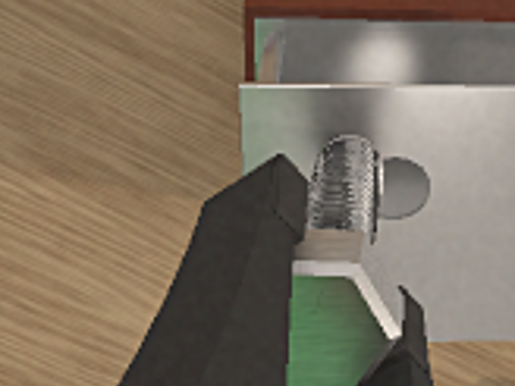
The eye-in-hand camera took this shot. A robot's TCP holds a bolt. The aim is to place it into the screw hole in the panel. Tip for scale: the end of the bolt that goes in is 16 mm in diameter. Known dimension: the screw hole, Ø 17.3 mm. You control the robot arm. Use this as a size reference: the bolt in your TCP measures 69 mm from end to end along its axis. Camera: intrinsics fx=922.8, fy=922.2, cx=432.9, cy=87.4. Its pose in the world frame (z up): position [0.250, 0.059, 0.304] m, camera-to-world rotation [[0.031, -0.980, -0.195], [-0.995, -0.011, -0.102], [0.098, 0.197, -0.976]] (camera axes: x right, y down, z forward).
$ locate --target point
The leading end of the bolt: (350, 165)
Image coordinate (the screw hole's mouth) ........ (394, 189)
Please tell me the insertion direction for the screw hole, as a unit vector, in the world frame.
[0.25, 0.00, -0.97]

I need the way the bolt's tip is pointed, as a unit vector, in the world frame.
[0.12, -0.10, -0.99]

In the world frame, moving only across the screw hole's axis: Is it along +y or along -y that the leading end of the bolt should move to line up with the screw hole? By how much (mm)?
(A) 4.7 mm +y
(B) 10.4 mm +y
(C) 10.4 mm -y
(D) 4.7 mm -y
C

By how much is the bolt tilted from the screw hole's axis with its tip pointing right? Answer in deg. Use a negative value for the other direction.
5

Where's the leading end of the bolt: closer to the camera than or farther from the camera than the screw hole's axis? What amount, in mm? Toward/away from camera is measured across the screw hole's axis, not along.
closer, 7.9 mm

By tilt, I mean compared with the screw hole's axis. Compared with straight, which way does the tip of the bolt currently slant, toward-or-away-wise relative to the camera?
Away from the camera
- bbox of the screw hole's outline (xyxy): [357, 157, 430, 219]
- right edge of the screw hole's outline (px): (430, 186)
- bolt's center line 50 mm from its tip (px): (325, 275)
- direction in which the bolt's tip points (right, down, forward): [0.01, -0.31, 0.95]
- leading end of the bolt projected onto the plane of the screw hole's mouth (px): (350, 162)
